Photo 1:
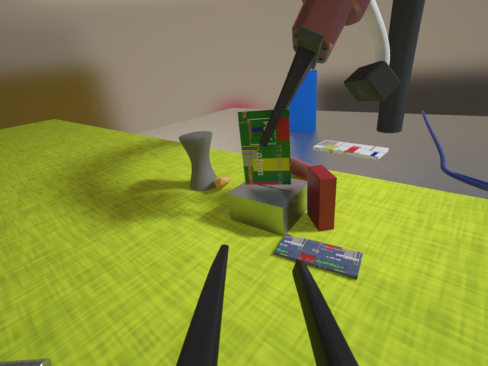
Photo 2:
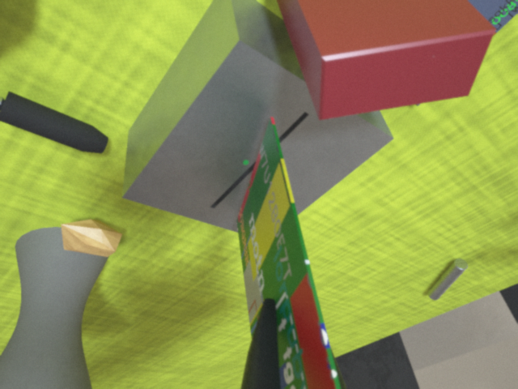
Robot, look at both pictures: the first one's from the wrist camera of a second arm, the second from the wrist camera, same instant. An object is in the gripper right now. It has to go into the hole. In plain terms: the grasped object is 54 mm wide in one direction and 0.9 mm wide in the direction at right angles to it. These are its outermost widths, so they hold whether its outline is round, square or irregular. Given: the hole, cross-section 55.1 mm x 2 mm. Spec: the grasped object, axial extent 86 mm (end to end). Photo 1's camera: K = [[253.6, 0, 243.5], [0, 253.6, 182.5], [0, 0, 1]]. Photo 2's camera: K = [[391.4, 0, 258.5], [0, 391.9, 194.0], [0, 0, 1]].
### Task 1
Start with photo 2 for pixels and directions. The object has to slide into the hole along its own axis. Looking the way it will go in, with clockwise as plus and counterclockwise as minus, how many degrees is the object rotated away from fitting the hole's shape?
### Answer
-24°

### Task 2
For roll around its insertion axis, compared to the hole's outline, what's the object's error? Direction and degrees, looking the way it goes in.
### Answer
Counterclockwise 24°

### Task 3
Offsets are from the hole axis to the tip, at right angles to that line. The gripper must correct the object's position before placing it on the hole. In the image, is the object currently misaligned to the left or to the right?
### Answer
To the left

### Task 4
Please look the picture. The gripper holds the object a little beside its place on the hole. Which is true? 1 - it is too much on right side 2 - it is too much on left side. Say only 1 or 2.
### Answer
2

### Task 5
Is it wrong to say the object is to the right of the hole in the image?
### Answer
Yes

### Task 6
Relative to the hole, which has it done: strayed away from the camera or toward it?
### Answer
away

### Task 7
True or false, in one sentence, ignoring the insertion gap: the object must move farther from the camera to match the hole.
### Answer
False, it must not move farther from the camera.

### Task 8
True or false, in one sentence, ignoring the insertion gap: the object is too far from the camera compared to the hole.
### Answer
True, it is too far from the camera.
